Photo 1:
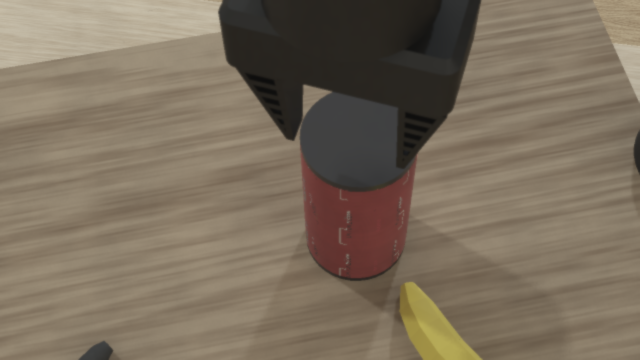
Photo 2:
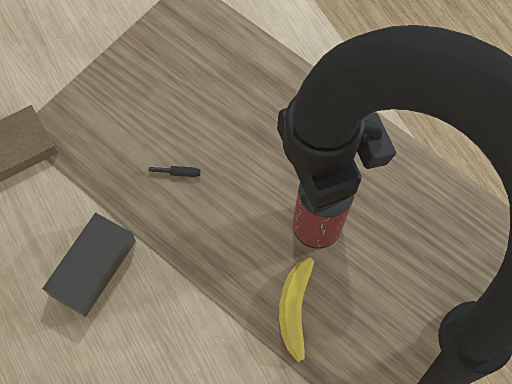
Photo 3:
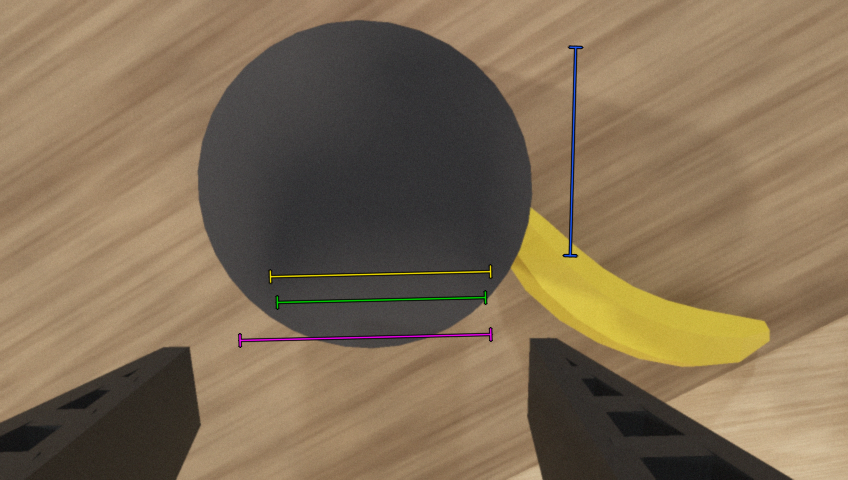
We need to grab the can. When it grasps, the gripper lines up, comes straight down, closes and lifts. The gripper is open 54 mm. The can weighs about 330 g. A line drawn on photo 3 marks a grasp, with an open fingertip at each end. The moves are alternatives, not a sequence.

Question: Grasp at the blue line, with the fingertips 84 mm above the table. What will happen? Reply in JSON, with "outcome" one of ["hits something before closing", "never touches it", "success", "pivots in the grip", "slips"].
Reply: {"outcome": "never touches it"}

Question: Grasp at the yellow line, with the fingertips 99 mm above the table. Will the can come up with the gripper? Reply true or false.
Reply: false
